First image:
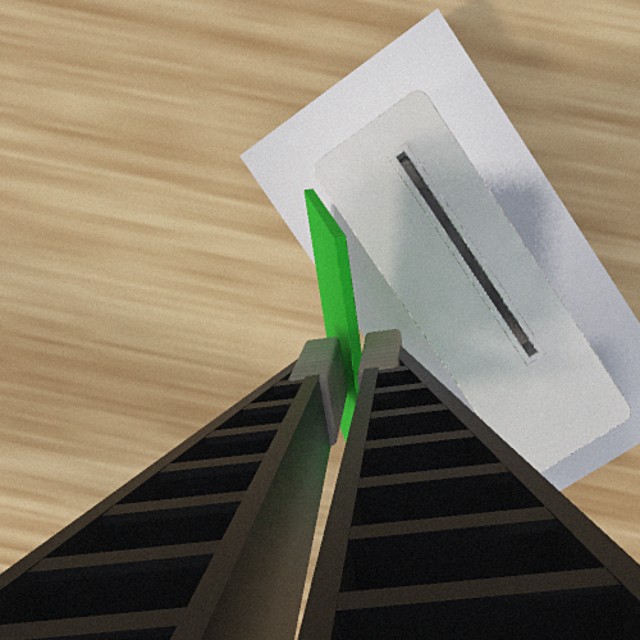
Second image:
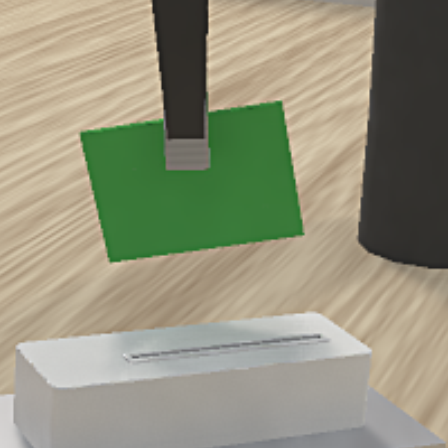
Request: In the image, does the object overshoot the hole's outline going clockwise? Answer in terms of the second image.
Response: Yes.
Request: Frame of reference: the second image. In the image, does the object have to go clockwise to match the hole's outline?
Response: No.
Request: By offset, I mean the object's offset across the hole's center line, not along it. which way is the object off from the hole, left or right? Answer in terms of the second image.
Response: left
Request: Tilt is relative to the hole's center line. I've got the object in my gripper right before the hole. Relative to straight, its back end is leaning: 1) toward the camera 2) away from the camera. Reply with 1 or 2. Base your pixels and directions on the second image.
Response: 1
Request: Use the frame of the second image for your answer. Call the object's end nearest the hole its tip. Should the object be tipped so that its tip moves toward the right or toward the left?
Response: Its tip should move toward the left.
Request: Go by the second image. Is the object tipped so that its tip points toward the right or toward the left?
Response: Its tip points toward the right.
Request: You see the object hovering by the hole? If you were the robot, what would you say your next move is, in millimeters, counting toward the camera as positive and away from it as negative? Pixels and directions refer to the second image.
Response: +38 mm
